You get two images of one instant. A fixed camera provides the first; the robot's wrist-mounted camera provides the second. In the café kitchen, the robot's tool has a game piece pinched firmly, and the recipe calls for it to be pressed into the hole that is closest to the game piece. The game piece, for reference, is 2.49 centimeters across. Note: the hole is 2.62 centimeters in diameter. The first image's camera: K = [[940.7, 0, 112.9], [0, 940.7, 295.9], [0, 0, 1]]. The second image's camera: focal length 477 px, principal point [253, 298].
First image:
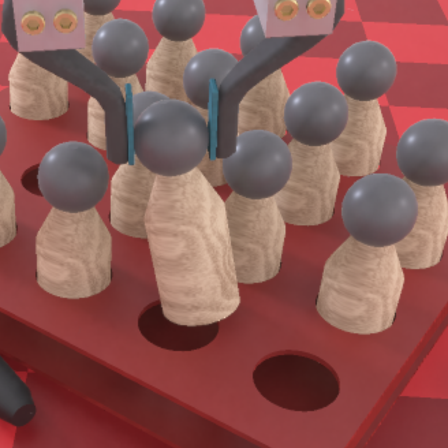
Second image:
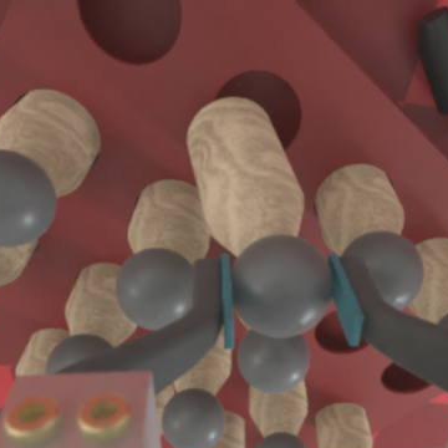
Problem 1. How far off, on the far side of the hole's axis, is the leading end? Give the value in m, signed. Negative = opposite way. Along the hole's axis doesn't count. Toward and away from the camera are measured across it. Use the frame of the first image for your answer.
0.0058
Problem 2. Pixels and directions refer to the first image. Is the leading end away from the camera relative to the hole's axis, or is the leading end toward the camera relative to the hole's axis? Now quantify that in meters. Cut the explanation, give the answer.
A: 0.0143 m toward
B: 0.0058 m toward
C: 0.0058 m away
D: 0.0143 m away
C
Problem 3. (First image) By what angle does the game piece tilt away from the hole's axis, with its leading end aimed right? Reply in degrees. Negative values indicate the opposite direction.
14
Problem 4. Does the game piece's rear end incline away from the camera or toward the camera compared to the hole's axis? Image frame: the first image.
Away
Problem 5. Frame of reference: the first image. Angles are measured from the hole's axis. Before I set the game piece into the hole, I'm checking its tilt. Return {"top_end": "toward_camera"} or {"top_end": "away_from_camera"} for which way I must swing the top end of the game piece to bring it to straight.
{"top_end": "toward_camera"}
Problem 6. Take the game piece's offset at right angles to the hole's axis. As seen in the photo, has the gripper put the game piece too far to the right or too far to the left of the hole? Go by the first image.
It has put it too far to the right.
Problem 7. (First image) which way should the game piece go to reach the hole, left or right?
left
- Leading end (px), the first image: [201, 305]
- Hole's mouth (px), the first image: [178, 323]
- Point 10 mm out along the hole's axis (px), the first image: [180, 299]
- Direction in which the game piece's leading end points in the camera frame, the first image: [0.20, 0.85, 0.49]
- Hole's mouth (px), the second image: [256, 118]
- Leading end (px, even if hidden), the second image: [229, 137]
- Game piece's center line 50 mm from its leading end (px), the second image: [271, 260]
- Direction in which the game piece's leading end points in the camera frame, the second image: [-0.22, -0.76, 0.61]
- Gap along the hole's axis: 0.0035 m
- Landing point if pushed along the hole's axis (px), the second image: [230, 133]
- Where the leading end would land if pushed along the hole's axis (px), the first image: [200, 313]
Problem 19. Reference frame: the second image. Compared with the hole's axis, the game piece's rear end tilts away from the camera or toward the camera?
Away
